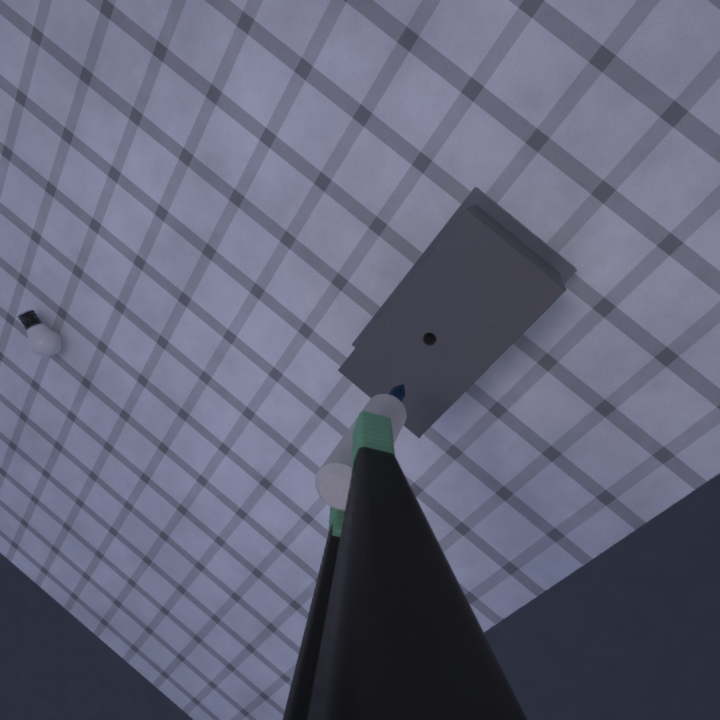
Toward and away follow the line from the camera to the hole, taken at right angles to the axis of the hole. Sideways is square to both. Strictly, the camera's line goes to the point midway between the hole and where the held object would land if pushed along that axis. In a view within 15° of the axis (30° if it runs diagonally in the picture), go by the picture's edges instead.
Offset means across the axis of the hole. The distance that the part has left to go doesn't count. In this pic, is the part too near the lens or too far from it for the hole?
Too far
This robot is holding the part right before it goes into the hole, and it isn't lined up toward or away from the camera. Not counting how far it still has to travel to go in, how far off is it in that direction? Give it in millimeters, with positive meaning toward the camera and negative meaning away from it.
-6 mm
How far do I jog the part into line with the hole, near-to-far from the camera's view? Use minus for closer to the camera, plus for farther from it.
-6 mm
